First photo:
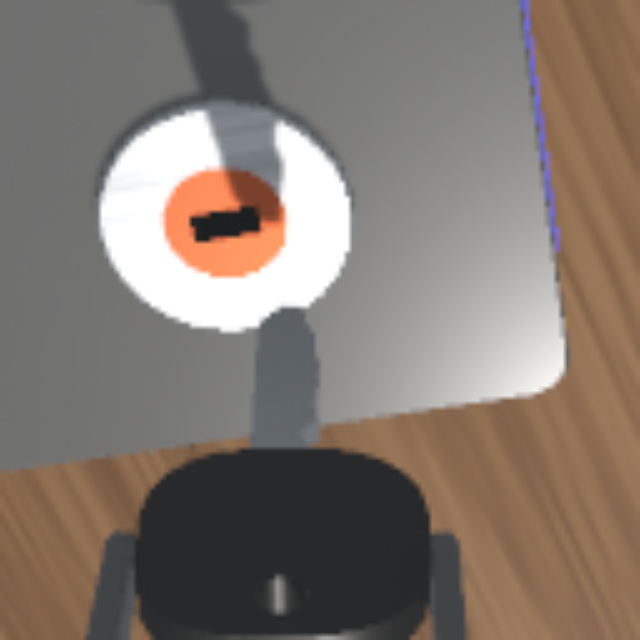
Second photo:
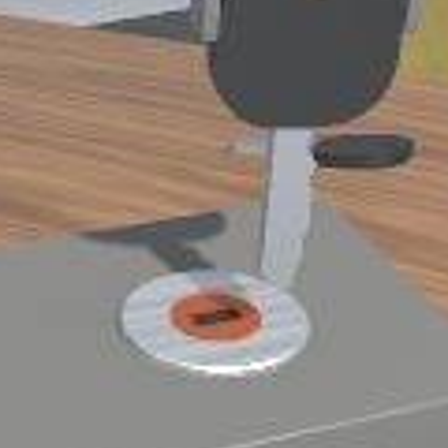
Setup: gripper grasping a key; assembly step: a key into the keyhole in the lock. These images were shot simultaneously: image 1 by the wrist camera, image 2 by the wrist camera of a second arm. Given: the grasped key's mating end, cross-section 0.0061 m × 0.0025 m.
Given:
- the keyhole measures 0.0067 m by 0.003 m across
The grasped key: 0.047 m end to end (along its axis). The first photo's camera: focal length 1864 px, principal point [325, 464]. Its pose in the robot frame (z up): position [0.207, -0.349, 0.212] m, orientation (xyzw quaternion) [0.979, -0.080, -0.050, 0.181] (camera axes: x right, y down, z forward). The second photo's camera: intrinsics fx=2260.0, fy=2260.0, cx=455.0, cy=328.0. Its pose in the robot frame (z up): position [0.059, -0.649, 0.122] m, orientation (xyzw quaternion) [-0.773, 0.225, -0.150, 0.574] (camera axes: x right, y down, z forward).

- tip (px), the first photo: [291, 316]
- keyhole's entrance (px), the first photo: [225, 224]
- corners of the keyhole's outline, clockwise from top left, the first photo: [188, 215], [256, 204], [262, 232], [195, 242]
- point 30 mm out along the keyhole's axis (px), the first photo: [204, 406]
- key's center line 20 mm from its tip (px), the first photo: [287, 441]
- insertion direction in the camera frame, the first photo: [0.02, -0.61, 0.79]
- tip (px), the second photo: [279, 285]
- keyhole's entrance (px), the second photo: [215, 317]
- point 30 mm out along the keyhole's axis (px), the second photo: [231, 112]
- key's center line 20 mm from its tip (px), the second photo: [294, 146]
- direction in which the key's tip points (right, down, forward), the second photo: [-0.13, 0.85, 0.50]
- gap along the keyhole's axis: 7.6 mm
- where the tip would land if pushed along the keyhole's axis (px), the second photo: [274, 335]
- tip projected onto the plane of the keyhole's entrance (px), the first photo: [294, 273]
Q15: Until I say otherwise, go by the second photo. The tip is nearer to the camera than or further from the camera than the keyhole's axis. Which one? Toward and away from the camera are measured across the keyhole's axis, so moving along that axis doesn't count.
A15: nearer
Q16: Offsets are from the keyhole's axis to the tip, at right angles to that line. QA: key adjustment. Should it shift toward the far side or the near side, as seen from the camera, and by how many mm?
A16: Far side, 3.2 mm
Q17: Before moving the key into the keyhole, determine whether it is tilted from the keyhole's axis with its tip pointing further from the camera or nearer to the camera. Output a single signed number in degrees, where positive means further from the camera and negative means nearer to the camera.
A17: -1
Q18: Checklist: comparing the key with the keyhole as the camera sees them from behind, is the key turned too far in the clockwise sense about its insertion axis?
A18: Yes
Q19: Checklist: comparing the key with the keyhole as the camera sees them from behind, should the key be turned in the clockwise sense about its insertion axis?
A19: No
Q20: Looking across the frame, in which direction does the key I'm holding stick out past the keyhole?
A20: To the right.
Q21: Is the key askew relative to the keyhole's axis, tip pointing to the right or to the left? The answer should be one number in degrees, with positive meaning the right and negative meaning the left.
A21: -1
